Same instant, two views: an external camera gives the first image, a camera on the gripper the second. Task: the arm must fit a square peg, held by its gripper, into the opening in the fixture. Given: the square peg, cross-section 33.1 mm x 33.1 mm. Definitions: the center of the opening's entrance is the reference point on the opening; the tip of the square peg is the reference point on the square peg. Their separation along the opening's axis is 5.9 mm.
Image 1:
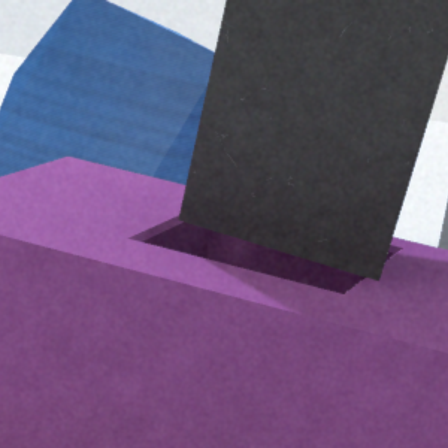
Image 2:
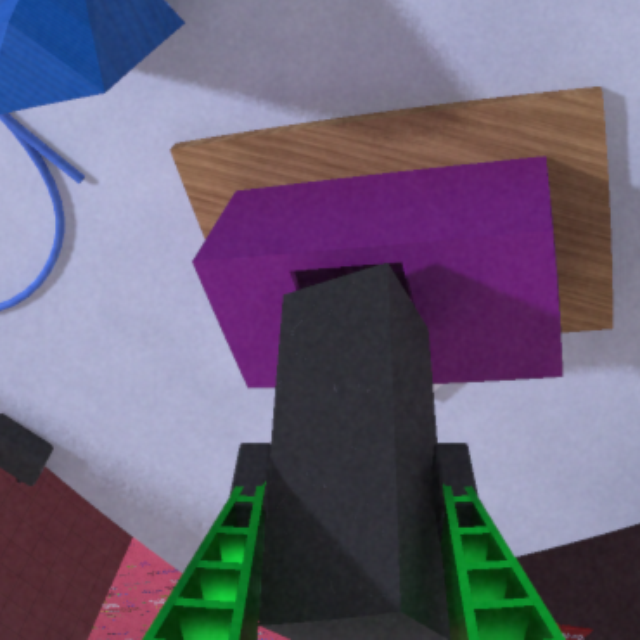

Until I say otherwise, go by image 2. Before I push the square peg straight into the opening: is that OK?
Not yet. Swing the square peg's back end 12° to the left and 7° toward the viewer, pivoting on its tip. Twist it 10° clockwise, as seen from its back end. Shift the square peg 5.3 mm away from the viewer. Then push it straight in.
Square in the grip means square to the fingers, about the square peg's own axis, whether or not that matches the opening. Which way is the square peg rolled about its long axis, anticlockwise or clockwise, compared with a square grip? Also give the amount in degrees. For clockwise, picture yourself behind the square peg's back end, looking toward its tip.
Anticlockwise, 25°
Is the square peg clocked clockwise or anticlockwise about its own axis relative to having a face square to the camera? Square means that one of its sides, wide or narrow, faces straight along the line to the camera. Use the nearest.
Anticlockwise
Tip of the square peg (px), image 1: (298, 206)
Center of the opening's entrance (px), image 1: (272, 243)
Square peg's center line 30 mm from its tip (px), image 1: (342, 39)
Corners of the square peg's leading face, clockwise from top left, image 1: (226, 139), (406, 194), (379, 281), (178, 220)
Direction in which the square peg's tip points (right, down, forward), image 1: [-0.22, 0.81, 0.54]
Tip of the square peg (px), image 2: (357, 312)
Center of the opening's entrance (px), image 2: (359, 312)
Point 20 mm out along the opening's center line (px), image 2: (346, 356)
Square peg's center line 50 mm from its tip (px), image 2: (358, 460)
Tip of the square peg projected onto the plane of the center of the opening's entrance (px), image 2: (361, 300)
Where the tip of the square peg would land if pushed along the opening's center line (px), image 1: (292, 240)
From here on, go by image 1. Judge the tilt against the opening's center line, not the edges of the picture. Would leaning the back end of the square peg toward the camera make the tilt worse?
Yes
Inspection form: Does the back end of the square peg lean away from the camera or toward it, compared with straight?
The back end leans 14° toward the camera.
